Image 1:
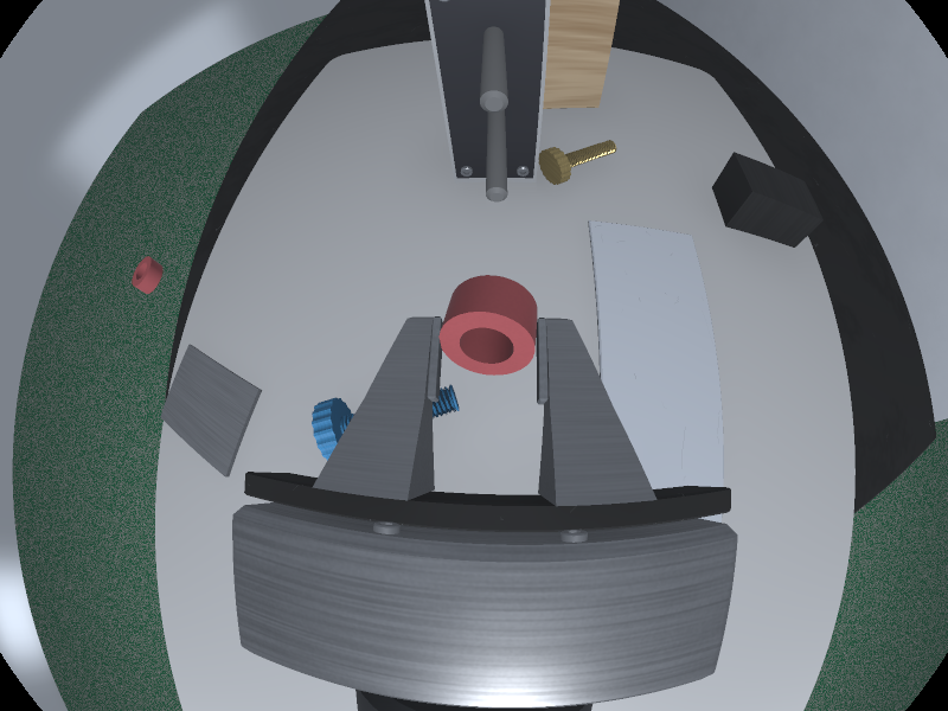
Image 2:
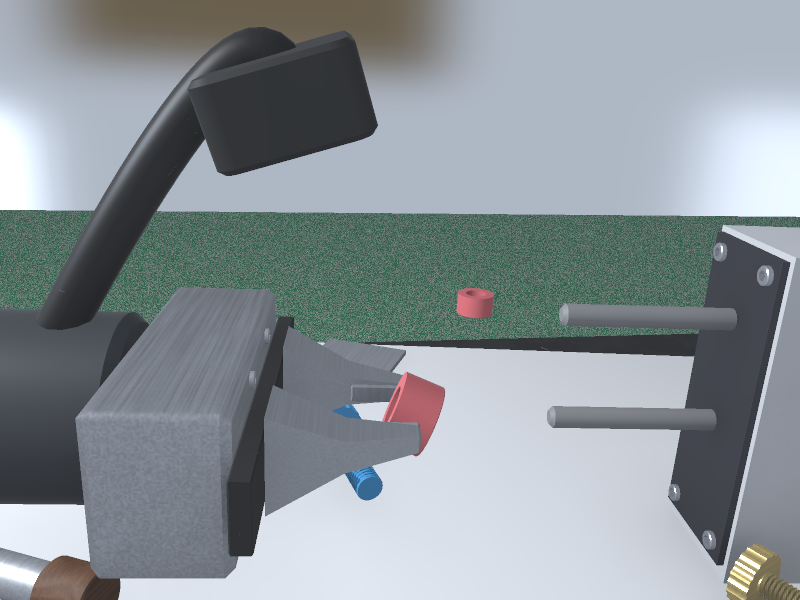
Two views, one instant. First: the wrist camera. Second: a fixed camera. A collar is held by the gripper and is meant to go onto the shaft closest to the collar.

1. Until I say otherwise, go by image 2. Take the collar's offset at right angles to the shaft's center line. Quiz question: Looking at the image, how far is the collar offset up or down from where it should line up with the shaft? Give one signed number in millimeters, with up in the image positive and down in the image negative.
-2.3 mm
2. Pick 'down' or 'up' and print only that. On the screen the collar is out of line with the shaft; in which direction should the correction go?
up
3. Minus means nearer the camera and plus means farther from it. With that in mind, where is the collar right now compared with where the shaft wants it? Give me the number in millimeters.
+1.8 mm
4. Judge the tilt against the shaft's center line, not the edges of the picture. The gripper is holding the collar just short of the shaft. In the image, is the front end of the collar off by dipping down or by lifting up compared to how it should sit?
down
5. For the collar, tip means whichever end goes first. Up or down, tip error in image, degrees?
Down 22°
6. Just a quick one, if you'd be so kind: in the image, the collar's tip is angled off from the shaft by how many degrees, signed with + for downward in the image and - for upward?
+22°
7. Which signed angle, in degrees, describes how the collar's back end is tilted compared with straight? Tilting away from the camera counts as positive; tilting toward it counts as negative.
-4°
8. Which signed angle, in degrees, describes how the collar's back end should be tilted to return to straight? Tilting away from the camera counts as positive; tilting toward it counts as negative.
+4°
